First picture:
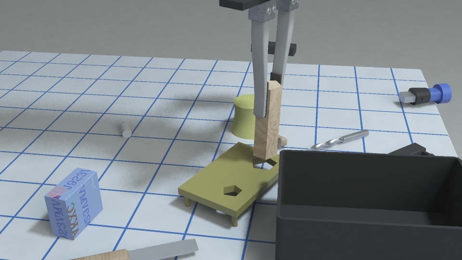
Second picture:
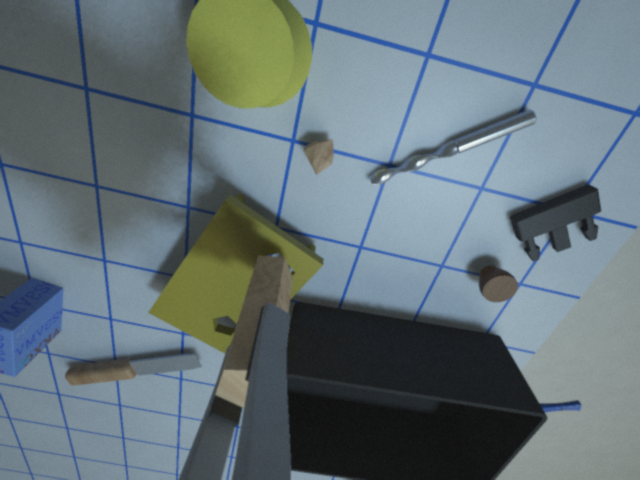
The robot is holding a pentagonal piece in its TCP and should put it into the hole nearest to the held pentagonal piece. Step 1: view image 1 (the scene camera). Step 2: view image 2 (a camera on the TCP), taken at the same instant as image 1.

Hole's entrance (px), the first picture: (263, 163)
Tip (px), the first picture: (264, 153)
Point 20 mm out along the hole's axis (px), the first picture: (263, 144)
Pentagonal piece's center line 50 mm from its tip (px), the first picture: (268, 105)
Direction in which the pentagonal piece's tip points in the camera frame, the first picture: [-0.03, 0.88, 0.47]
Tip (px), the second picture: (272, 271)
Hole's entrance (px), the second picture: (272, 271)
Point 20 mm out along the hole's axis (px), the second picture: (265, 294)
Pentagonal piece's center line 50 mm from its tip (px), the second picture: (256, 343)
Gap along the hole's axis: 7 mm
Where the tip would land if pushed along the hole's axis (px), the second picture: (274, 263)
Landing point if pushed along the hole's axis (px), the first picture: (264, 160)
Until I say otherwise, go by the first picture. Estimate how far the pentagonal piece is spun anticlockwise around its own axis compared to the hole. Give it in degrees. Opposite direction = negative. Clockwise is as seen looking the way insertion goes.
-19
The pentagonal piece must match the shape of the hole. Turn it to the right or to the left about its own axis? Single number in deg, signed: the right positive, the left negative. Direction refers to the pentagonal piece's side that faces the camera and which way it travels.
19
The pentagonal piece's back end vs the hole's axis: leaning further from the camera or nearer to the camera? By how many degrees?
0 degrees
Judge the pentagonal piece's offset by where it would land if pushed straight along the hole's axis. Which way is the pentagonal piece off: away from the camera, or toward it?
away
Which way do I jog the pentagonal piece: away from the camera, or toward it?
toward
